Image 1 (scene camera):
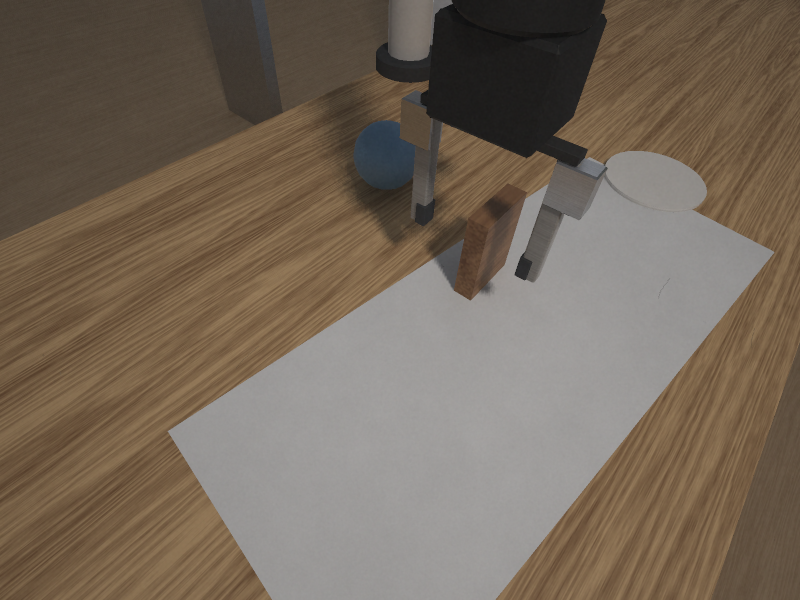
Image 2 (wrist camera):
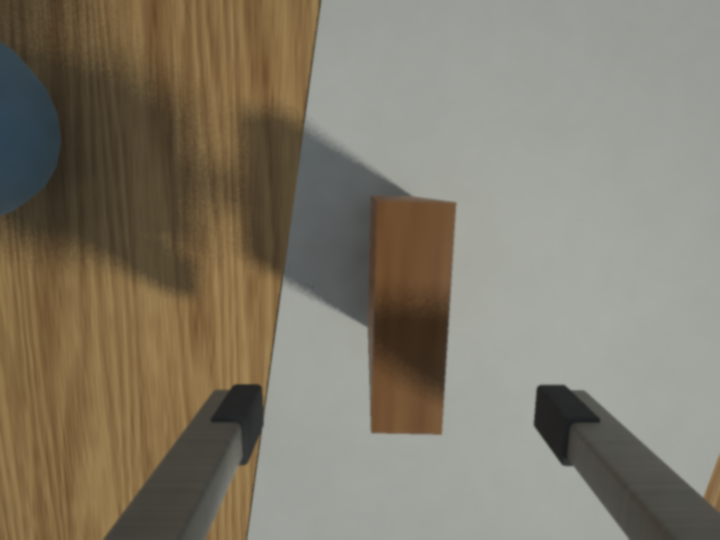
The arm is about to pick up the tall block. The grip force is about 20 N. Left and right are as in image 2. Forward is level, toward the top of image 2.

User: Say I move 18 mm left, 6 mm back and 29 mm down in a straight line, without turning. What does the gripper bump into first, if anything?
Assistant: Nothing
